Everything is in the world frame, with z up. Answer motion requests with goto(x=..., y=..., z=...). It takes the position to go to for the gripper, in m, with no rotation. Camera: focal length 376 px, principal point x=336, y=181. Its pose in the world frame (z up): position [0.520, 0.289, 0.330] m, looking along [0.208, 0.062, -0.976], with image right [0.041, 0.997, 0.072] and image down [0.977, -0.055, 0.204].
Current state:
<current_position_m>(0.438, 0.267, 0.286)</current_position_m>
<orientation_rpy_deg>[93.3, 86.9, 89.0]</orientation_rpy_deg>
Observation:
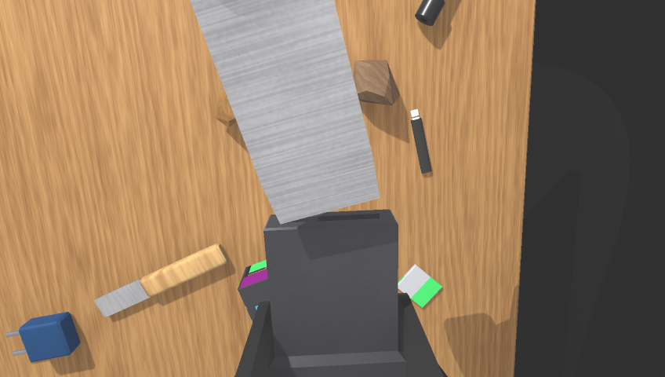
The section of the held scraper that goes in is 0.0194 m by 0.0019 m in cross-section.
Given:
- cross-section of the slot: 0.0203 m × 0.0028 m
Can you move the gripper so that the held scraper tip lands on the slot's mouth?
goto(x=0.442, y=0.268, z=0.277)
